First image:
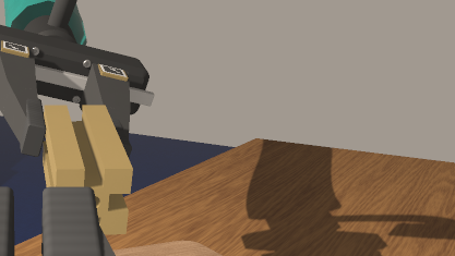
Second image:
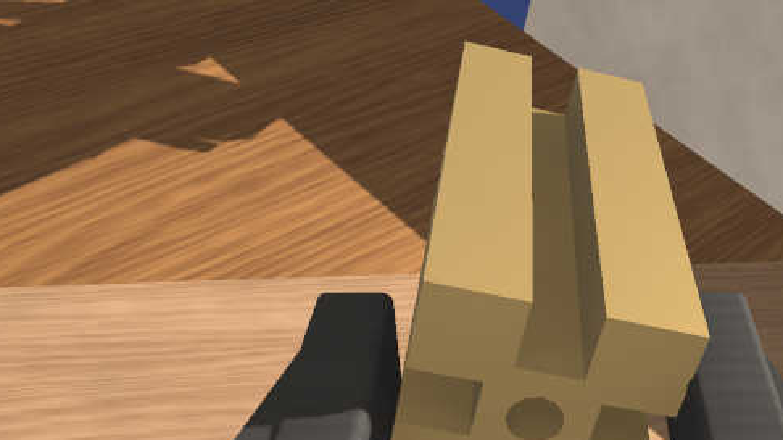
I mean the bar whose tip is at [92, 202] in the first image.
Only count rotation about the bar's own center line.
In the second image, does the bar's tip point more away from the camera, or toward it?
away

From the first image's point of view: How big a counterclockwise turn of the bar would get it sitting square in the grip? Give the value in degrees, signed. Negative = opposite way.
-13

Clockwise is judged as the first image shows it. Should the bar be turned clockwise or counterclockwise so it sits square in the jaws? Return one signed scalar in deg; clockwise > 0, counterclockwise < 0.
13

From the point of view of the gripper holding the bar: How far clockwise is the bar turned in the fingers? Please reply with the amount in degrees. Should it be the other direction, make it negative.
13
